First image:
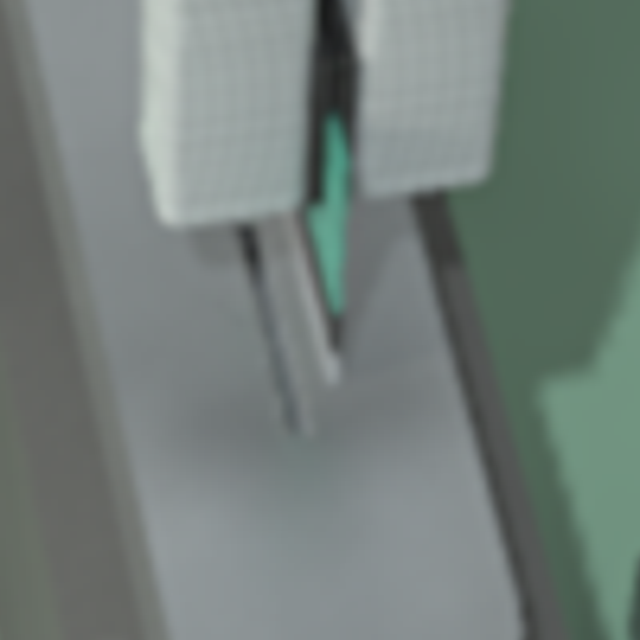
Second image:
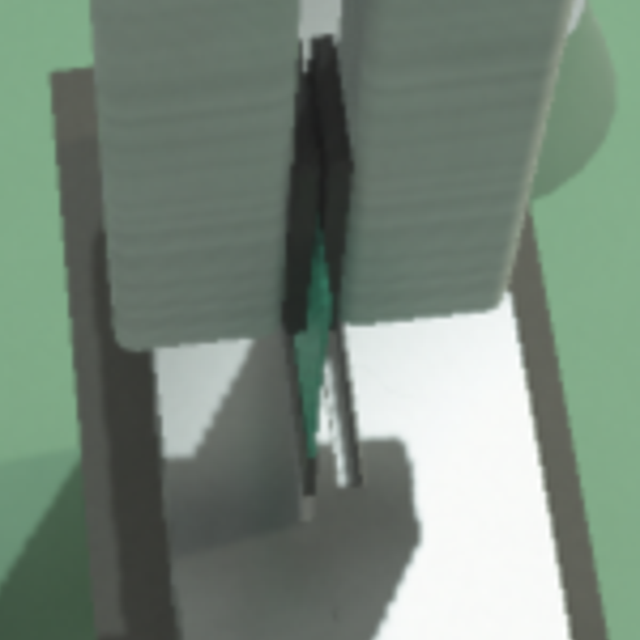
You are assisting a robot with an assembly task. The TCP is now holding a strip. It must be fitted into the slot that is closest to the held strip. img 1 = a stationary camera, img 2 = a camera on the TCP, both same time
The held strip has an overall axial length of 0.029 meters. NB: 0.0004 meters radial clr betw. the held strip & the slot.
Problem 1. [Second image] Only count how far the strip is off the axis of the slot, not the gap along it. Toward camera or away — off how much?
4.0 mm toward the camera.
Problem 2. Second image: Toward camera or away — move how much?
4.0 mm away from the camera.
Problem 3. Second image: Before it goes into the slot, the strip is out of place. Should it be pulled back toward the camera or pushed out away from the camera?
Pushed out
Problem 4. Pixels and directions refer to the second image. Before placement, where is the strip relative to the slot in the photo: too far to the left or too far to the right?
It's too far to the left.
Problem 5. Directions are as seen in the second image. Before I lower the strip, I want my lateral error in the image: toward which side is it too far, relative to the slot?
The left.
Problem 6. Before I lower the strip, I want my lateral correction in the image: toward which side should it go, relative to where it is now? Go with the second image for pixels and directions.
The right.
